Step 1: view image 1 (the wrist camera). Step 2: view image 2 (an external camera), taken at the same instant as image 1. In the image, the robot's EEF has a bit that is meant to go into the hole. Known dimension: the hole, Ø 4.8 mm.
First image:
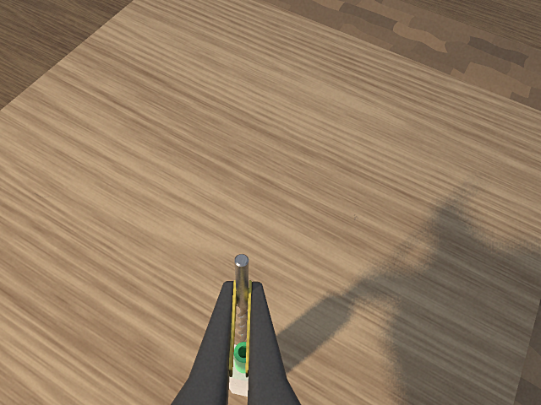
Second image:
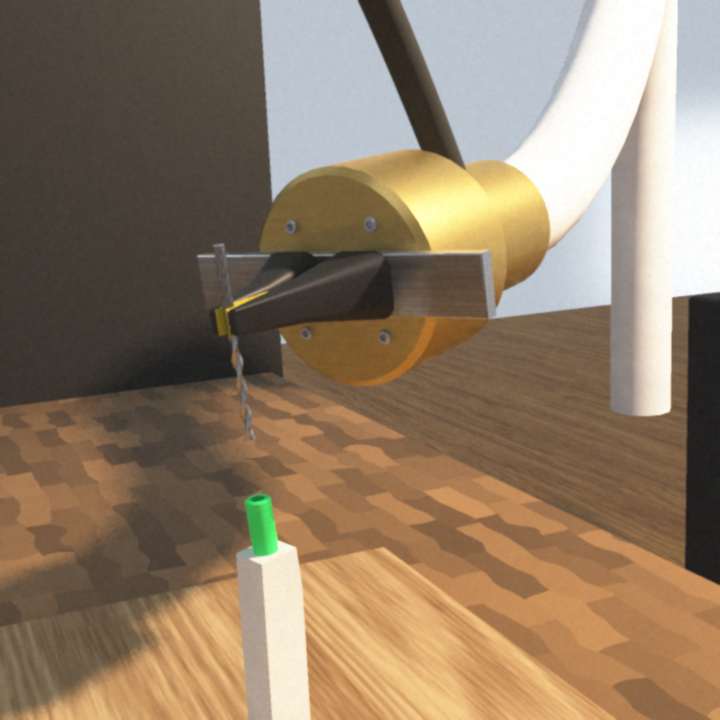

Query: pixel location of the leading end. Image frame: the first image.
x=243, y=338
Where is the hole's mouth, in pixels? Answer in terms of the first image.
x=244, y=351
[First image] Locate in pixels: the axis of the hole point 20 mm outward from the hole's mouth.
x=243, y=336
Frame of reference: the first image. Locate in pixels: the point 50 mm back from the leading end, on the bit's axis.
x=242, y=280
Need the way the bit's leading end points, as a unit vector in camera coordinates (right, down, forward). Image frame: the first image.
[-0.05, 0.57, 0.82]
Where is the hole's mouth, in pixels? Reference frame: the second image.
x=257, y=498
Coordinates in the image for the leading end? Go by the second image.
x=249, y=439
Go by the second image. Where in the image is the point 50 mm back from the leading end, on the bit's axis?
x=224, y=282
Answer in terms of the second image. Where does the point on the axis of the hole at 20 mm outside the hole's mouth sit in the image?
x=248, y=439
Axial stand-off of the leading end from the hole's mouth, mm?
19.6 mm
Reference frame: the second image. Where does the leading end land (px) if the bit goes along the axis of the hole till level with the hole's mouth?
x=259, y=498
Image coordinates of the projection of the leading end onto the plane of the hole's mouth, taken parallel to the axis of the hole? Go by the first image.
x=243, y=353
